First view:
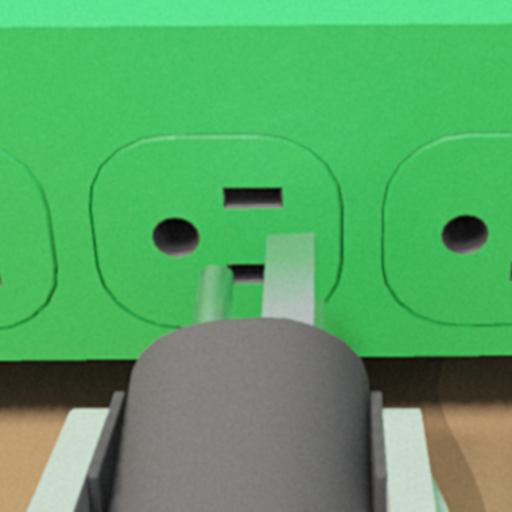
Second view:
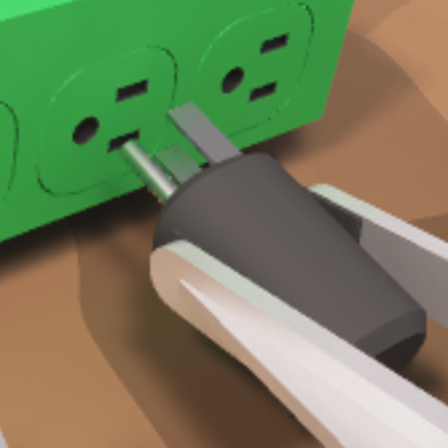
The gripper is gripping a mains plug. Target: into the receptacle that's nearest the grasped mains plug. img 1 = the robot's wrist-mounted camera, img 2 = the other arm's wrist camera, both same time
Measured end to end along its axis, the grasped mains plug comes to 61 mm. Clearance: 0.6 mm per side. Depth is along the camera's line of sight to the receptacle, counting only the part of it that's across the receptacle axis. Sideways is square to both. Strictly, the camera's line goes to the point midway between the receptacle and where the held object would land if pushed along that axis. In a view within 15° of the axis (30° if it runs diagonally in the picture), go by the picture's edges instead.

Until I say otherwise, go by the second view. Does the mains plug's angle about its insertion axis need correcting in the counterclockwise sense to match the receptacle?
No.
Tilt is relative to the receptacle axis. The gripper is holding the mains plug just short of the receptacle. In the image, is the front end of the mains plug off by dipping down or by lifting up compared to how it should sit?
up
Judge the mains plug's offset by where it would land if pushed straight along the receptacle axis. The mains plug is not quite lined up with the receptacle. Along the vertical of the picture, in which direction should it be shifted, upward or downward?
Downward
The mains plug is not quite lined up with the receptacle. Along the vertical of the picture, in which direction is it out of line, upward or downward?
Upward
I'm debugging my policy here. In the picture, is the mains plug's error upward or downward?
Upward
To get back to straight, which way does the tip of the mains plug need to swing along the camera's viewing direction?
Away from the camera
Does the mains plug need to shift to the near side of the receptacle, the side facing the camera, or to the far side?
near
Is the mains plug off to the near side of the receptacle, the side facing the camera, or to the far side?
far
